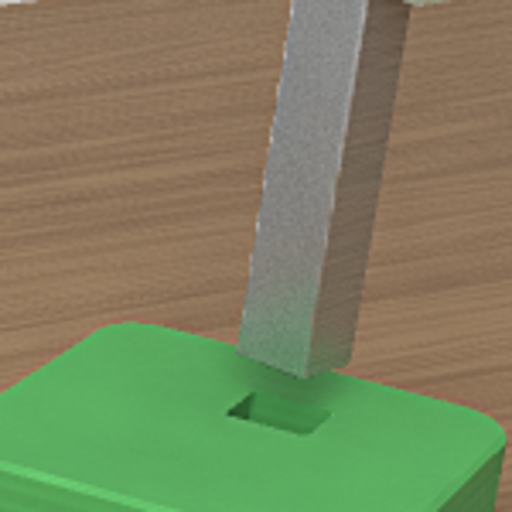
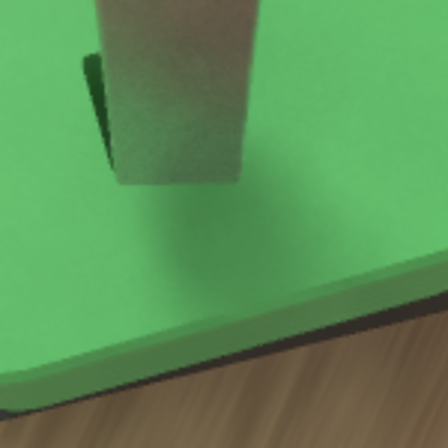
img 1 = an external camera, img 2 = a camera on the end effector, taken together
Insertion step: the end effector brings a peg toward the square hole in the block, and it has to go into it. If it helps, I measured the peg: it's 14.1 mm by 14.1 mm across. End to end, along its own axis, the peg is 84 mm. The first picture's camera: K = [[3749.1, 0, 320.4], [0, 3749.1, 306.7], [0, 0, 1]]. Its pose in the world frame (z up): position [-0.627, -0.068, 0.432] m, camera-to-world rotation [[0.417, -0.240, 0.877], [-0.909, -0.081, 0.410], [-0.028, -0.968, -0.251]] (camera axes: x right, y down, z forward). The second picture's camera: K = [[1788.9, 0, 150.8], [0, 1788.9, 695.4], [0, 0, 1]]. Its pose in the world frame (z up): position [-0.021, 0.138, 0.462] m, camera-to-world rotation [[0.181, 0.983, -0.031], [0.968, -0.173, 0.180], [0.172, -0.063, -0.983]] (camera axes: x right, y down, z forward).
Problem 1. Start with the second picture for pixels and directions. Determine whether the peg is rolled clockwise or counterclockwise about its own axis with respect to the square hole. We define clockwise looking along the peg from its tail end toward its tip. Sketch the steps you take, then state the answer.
Across its tip, its midline runs from (114, 123) to (240, 121)
Matched to the square hole, that would run from (117, 139) to (237, 105)
So it's rolled about 15° clockwise
Answer: Clockwise
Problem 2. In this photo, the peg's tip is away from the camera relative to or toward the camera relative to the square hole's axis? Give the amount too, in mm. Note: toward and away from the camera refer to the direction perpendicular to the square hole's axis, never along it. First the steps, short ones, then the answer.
The second picture: tip at (177, 122), square hole at (155, 99)
The first picture: tip at (293, 359), square hole at (280, 413)
Let g be the gap along the axis, d the offset away from the second picture's camera, and s the offset to the right in the second picture
s ≈ 2.5 mm
In the second picture it looks -2.6 mm out along the axis: 0.33 g + 0.95 d - 0.02 s = -2.6
In the first picture it looks 9.2 mm out along the axis: 0.94 g - 0.29 d + 0.18 s = 9.2
Solving: g = 7.7 mm, d = -5.3 mm
Answer: Toward, 5.3 mm
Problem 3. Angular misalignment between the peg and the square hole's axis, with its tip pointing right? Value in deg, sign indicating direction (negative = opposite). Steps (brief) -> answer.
Tip at (177, 122)
30 mm back along its center line: (177, 18)
If it were straight, that would be at (177, 18)
The difference has a component of 0.0 px right
At about 10.45 px/mm, that's 0.0 / 10.45 = 0.0 mm
Its tail end leans asin(0.0 / 30) = 0° that way
Answer: 0
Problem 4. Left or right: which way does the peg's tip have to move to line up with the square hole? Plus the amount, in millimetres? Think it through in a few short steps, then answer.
Tip at (177, 122), square hole at (155, 99)
Gap along the axis ≈ 7.6 mm
Pushed straight in, it lands at (177, 144)
Its miss has a component of 21.1 px right
Scale that way ≈ 8.56 px/mm
Offset = 21.1 / 8.56 = 2.5 mm
Answer: Left, 2.5 mm
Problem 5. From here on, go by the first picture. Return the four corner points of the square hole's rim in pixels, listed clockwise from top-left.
(223, 414), (254, 390), (335, 412), (306, 436)
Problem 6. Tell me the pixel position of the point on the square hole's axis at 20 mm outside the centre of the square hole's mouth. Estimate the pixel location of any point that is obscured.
(299, 298)
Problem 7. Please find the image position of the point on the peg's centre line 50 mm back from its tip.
(341, 67)
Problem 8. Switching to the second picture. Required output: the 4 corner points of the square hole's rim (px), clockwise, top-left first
(79, 57), (198, 23), (231, 141), (113, 175)
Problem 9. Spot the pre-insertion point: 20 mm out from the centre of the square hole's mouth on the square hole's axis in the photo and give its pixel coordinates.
(153, 34)
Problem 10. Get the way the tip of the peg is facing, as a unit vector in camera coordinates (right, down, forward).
[0.02, 0.01, 1.00]
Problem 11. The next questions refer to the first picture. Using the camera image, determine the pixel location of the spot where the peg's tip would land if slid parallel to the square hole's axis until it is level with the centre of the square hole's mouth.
(285, 402)
